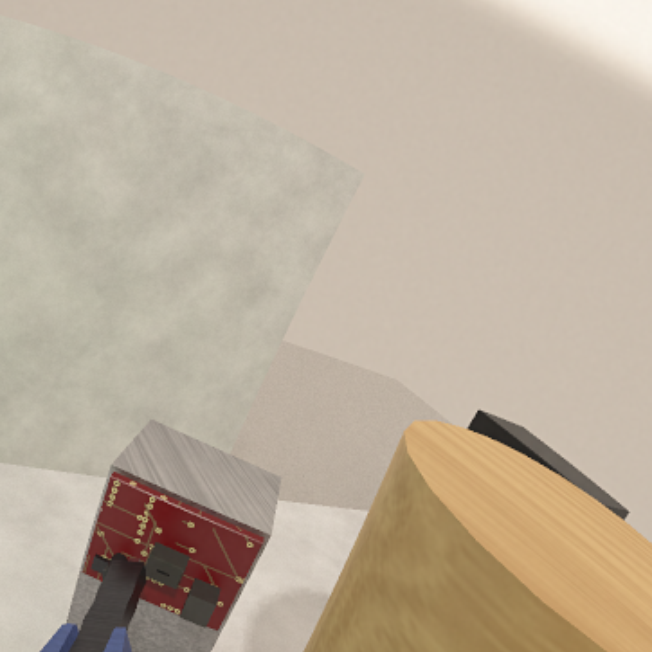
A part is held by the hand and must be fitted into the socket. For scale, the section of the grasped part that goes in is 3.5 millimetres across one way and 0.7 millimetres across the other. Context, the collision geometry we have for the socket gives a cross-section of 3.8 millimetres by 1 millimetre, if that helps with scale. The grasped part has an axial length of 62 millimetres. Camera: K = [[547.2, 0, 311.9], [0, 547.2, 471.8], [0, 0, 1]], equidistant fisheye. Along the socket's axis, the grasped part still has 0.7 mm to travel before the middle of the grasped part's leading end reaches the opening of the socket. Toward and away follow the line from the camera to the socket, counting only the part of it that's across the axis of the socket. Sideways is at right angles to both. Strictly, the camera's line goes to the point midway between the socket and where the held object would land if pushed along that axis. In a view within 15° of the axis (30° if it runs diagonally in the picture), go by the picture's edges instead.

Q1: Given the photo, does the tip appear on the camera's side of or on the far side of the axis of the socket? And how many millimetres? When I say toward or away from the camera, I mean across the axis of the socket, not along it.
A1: 0 mm

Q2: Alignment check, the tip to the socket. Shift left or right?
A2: right

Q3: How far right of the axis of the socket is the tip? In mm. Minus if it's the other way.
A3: -9

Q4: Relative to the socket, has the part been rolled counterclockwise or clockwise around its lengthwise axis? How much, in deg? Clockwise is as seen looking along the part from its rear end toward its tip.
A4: Hard to tell from this view: probably between 12.0 degrees clockwise and 31.0 degrees counterclockwise. I'd look again from closer, or from another side.

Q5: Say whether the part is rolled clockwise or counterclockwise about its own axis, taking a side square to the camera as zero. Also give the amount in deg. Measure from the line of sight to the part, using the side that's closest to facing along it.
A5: Can't tell exactly from this view: probably between 14.0 degrees counterclockwise and 57.0 degrees counterclockwise. A closer look or another angle would help.

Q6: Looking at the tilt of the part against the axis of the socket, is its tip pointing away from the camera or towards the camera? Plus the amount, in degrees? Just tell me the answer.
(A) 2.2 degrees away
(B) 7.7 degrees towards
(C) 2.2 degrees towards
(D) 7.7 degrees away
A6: A

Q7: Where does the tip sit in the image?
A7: (134, 559)

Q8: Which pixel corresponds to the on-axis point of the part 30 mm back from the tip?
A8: (105, 627)

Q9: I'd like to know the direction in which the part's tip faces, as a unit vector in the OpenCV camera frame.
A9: [-0.04, -0.40, 0.92]

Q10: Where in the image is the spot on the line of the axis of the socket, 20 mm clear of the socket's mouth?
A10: (143, 617)

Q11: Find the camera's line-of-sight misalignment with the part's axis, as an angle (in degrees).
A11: 36.1 degrees

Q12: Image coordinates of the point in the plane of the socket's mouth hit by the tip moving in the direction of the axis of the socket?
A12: (135, 557)

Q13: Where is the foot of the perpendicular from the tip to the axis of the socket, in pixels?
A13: (162, 574)
